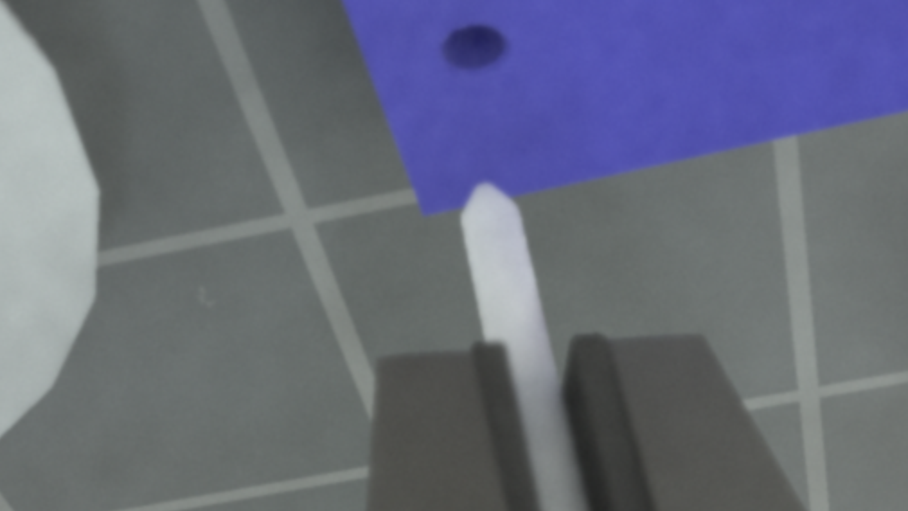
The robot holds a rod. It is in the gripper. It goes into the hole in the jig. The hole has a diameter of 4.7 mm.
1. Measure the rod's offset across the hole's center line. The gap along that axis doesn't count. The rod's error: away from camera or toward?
Away from the camera.
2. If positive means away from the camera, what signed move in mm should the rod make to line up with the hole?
-4.0 mm
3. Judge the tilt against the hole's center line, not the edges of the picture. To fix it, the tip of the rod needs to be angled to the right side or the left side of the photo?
It needs to be angled to the right side.
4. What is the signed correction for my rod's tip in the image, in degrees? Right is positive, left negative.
3°
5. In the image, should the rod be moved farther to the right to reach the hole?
Yes
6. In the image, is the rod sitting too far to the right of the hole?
No
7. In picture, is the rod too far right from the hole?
No
